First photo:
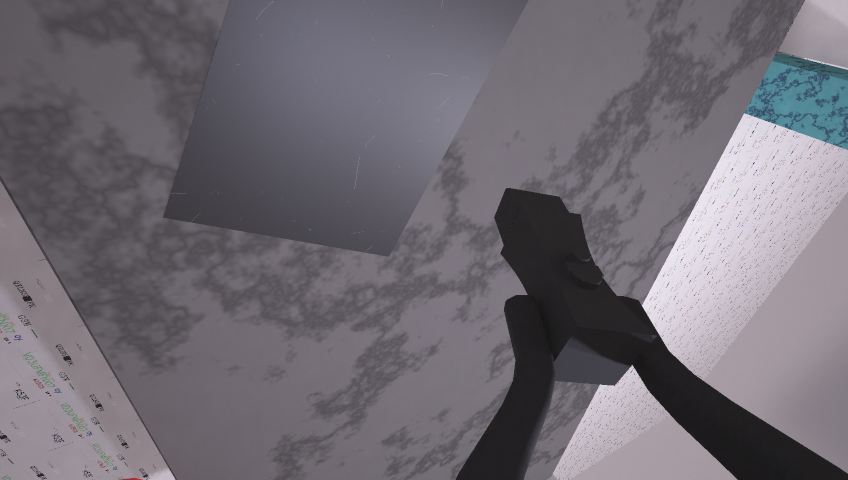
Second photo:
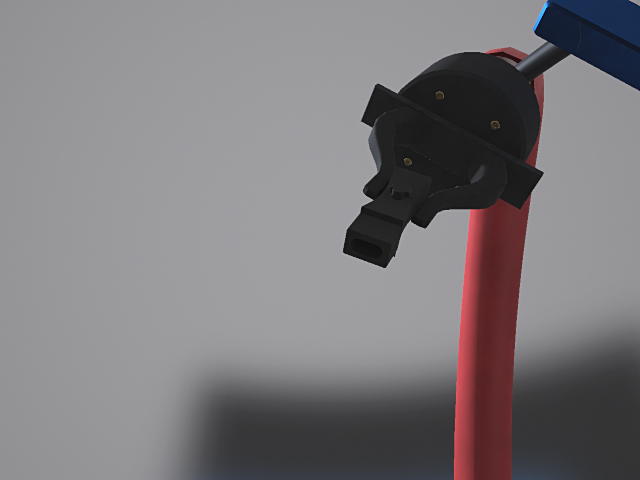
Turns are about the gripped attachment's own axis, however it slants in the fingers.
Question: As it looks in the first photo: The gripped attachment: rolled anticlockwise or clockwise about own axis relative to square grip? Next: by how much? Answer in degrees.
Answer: Clockwise, 11 degrees
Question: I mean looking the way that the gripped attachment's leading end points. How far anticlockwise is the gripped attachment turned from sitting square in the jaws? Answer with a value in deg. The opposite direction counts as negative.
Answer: -11
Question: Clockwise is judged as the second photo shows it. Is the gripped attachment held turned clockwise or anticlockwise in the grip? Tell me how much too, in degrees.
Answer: Anticlockwise, 11 degrees
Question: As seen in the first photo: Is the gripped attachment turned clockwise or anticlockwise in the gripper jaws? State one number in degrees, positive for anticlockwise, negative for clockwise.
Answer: -11
